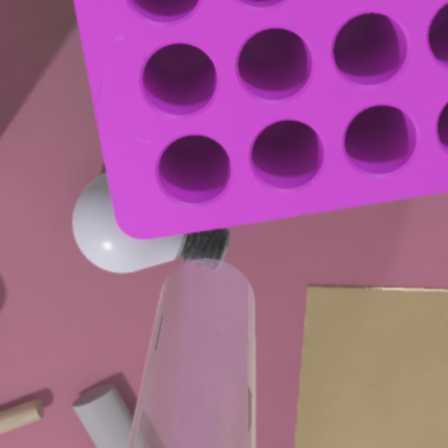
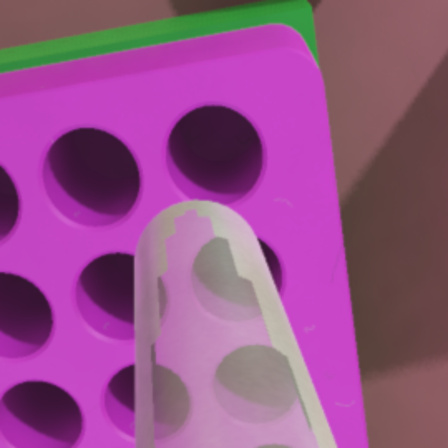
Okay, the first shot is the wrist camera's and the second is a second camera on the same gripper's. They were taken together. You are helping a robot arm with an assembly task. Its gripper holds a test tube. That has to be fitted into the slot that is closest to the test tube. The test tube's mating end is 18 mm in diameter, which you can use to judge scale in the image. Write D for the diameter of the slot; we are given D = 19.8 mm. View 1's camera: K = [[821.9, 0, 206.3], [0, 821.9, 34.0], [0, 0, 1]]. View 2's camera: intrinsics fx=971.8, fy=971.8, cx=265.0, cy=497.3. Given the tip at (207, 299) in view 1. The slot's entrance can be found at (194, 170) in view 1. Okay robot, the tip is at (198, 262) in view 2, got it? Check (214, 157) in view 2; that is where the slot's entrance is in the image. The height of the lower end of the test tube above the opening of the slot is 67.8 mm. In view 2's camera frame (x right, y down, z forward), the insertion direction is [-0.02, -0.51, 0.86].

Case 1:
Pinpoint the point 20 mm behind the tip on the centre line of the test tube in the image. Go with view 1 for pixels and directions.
(201, 362)

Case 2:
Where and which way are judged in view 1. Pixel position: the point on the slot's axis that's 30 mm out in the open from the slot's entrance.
(197, 217)

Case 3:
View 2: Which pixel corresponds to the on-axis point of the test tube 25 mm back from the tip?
(209, 325)

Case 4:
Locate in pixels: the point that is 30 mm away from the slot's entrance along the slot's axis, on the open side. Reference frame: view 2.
(210, 194)

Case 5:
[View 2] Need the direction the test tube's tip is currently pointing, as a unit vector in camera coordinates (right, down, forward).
[-0.12, -0.51, 0.85]

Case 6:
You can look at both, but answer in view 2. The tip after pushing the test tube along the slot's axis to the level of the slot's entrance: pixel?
(210, 160)

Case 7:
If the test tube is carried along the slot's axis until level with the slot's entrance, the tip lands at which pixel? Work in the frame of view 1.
(197, 169)

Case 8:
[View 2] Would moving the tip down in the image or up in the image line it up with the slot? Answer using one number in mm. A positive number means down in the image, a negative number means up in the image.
-0.4

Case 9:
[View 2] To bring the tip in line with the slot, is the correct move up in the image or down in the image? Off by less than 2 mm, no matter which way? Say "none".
none

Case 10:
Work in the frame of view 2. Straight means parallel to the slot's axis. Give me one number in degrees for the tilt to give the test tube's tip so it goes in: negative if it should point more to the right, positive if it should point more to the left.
-5.3°

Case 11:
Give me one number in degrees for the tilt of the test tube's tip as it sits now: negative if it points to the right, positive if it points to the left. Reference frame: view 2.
+5.3°

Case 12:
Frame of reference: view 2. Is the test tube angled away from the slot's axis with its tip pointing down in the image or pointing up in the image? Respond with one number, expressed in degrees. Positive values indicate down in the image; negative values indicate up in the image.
0.0

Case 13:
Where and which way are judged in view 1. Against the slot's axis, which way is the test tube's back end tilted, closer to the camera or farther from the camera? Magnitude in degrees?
0.4° closer

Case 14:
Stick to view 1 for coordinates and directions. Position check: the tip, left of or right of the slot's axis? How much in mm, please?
0.8 mm right

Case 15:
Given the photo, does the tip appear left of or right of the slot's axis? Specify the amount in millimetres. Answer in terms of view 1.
0.8 mm right
